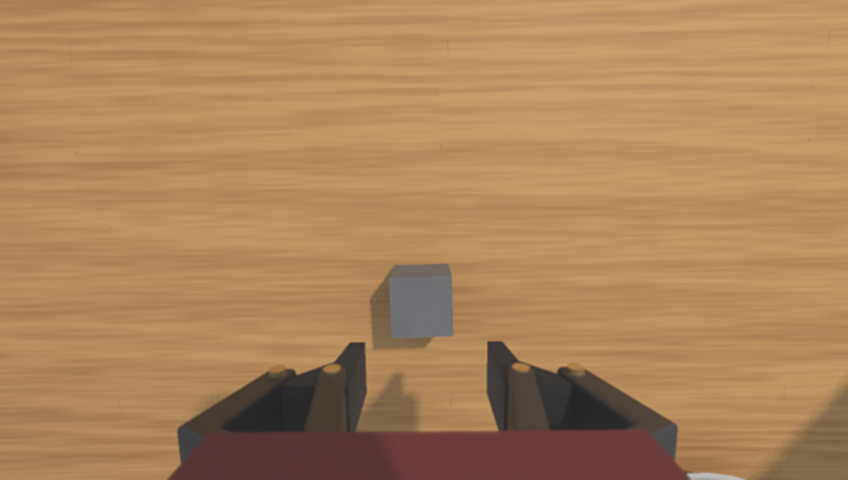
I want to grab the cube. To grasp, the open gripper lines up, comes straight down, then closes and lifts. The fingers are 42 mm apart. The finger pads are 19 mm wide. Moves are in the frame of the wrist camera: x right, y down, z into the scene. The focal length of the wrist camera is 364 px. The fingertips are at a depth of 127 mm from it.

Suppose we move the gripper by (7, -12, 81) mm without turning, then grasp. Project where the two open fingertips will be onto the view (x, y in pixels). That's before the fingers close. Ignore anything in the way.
(400, 296) and (474, 296)

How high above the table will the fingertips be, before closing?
5 mm

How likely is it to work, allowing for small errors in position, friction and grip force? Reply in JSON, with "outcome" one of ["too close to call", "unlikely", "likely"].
{"outcome": "unlikely"}
